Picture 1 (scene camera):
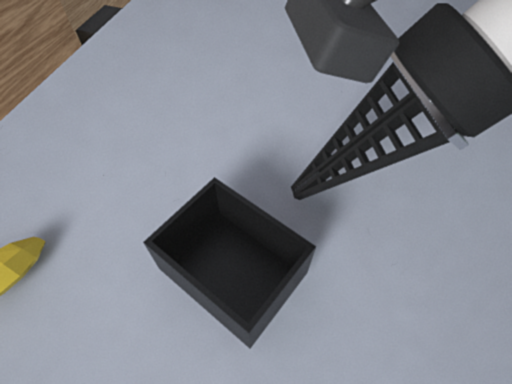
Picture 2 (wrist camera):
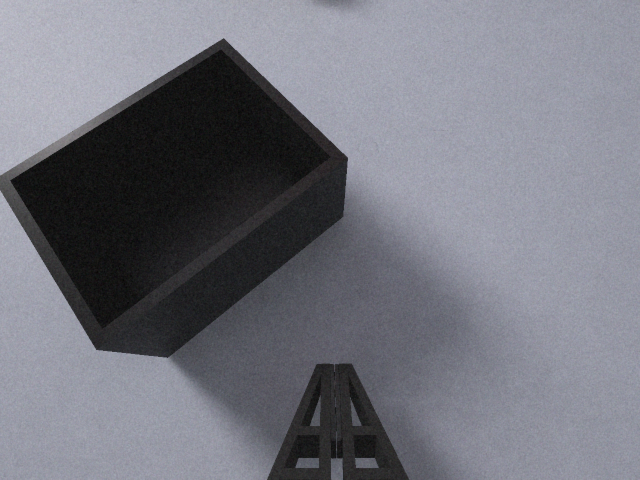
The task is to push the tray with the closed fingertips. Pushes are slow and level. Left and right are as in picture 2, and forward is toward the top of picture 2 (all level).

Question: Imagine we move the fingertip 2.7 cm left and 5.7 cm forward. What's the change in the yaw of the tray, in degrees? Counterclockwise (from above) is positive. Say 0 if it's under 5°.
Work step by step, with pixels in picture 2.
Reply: The push goes from [334, 372] to [265, 224].
In picture 2, it goes mostly up.
The center of mass is at [199, 206]. Projected to the push's height, it's at [203, 211].
The push's line passes right of the center of mass.
Pushing up, right of the center of mass, turns it counterclockwise.
Answer: 13

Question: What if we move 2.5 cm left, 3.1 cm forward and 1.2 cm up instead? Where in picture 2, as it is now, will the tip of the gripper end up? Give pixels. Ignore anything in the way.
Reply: [261, 279]

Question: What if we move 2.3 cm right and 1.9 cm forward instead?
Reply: [396, 317]

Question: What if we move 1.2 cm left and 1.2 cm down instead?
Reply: [303, 372]

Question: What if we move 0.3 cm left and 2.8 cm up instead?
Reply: [325, 371]

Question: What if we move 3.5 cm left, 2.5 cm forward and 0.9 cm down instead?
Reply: [246, 306]
